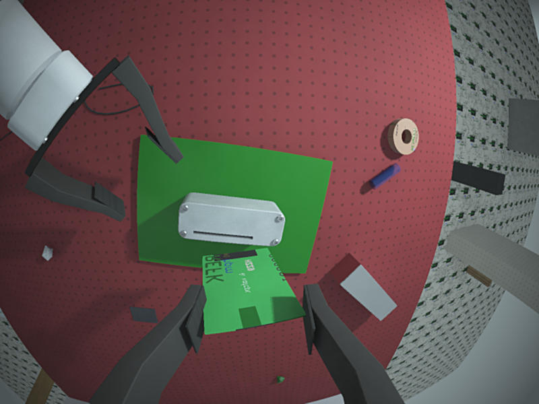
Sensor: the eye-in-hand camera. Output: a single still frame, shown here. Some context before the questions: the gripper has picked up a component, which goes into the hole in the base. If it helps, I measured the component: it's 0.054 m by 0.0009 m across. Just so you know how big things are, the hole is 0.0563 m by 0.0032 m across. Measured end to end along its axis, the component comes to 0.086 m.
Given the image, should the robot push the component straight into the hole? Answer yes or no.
No. Swing the component's tail end 4 degrees left, pivoting on its tip. Twist it 12 degrees clockwise, as seen from its tail end. Shift the component 9.5 mm left and 2.2 mm toward the camera. Then push it straight in.
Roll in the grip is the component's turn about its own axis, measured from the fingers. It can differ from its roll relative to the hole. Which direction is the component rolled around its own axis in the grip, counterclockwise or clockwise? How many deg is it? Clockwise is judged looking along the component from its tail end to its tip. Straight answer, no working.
0 degrees
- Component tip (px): [235, 252]
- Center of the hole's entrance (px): [223, 235]
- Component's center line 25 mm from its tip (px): [239, 268]
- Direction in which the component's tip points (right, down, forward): [-0.25, -0.26, 0.93]
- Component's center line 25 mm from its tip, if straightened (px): [237, 269]
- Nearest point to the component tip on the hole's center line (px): [223, 250]
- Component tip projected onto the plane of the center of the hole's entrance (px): [233, 236]
